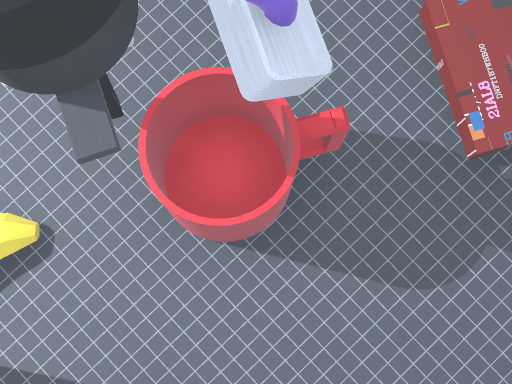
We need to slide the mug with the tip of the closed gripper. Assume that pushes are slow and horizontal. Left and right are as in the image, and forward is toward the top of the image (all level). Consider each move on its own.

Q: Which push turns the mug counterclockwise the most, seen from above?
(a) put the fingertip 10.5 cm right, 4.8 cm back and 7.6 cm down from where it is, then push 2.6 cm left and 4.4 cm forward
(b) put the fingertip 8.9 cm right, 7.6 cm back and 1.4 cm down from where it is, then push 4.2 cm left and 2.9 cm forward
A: (a)

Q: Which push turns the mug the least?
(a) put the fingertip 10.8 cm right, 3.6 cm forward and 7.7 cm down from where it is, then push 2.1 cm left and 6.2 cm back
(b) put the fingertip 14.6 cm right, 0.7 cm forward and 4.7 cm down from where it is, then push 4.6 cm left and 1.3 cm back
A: (b)

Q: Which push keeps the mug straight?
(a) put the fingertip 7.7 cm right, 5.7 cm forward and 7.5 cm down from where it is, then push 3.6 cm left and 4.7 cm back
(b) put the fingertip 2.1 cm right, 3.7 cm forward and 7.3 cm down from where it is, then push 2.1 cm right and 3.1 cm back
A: (b)
